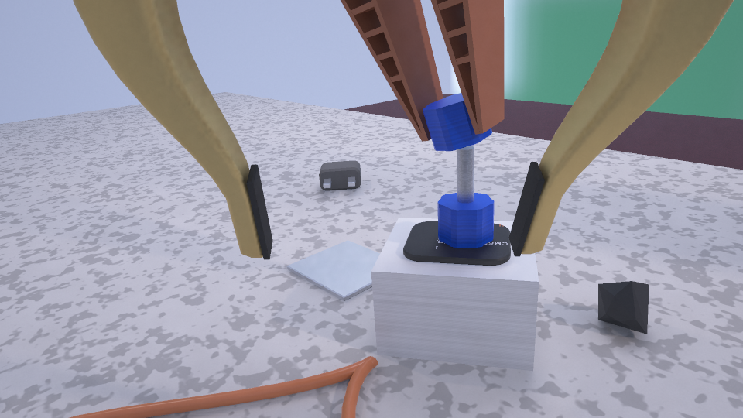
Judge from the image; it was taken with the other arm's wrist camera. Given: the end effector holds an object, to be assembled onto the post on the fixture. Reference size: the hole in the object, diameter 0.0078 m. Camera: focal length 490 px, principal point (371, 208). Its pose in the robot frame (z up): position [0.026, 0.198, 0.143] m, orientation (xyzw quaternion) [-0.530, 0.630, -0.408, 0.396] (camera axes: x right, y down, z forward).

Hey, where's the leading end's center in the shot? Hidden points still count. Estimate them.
(463, 141)
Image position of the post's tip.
(465, 147)
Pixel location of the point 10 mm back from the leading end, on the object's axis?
(456, 118)
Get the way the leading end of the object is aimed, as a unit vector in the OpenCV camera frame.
[0.32, 0.90, 0.30]
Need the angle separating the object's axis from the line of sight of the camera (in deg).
77
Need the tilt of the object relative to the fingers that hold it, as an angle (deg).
0
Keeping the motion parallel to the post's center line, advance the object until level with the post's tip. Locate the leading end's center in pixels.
(463, 148)
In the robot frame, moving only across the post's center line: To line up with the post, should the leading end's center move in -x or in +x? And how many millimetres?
1.4 mm +x
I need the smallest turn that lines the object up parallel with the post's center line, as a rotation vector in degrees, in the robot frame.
[15, -4, 0]
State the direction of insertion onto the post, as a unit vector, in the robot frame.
[0.00, 0.00, -1.00]
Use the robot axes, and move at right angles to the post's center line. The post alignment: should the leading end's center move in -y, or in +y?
-y
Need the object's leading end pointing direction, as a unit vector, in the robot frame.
[-0.07, -0.25, -0.96]
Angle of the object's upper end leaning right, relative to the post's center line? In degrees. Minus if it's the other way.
-15
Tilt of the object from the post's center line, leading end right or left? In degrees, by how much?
15 degrees right
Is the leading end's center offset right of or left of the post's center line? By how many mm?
1.1 mm left
